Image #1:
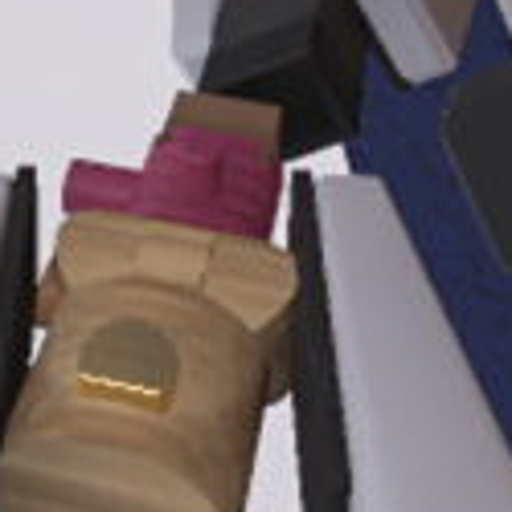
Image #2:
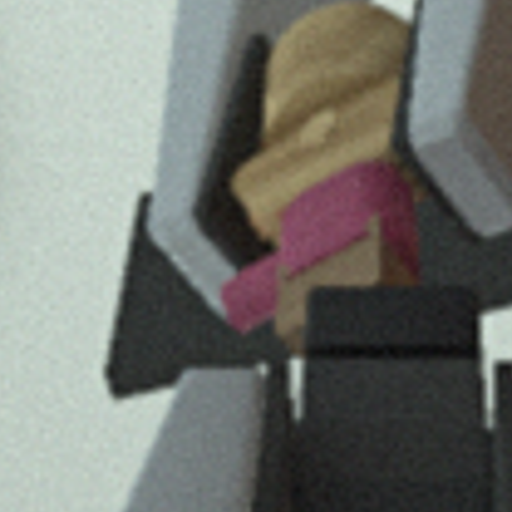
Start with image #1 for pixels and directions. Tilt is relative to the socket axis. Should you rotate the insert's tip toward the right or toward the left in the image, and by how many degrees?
Toward the left, 2°
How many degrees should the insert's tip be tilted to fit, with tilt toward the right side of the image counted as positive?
-2°
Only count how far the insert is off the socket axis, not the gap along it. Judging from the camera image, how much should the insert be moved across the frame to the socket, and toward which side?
5.1 mm toward the right
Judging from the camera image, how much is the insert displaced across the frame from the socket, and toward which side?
5.1 mm toward the left
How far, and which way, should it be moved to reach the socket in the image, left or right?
5.1 mm right
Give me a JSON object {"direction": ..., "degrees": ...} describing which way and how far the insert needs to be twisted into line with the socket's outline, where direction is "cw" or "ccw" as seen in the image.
{"direction": "ccw", "degrees": 32}
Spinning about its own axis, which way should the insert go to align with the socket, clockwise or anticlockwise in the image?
It should go anticlockwise.
